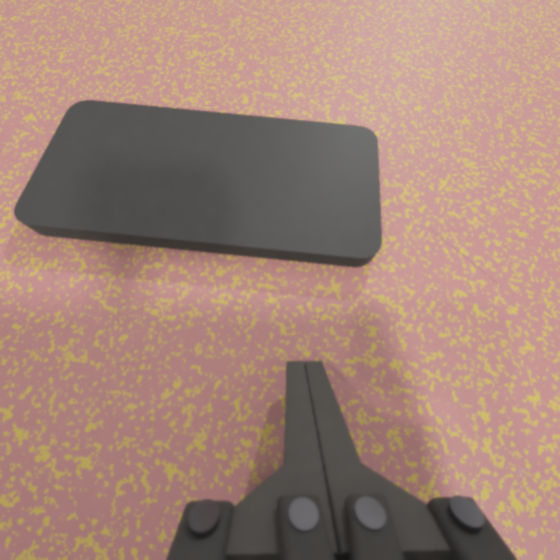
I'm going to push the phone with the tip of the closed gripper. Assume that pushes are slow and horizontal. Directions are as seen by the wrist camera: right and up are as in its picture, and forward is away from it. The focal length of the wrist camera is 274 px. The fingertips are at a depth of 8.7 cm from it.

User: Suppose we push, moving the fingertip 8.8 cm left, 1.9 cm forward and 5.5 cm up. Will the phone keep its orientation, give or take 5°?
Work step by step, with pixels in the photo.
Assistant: The push goes from (303, 376) to (72, 216).
In the photo, it goes mostly left.
The center of mass is at (212, 177).
The push's line passes below the center of mass.
Pushing left, below the center of mass, turns it clockwise.
Answer: No.
